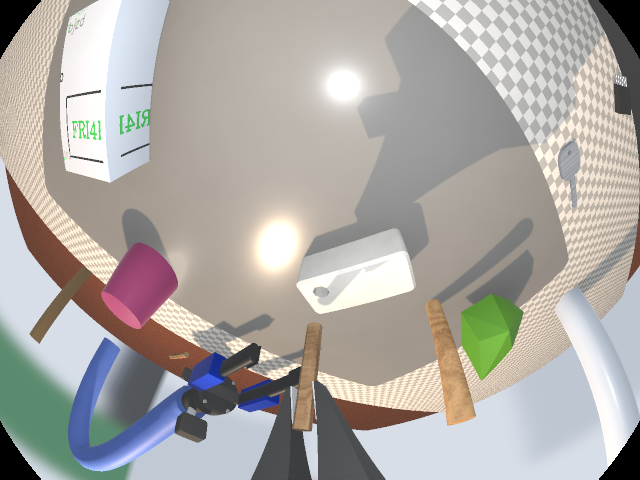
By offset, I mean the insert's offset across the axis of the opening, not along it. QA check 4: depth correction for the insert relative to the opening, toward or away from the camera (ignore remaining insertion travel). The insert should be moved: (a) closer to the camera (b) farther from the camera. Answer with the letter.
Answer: a
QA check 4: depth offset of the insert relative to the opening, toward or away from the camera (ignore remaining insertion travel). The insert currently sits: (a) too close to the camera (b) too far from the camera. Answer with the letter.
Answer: b
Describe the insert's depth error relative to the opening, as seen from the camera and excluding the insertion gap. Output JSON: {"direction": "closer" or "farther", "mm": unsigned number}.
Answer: {"direction": "farther", "mm": 18}
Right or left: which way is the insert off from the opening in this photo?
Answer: It's off to the left.
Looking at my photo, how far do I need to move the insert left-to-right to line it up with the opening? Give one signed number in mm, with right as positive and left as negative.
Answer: +1 mm
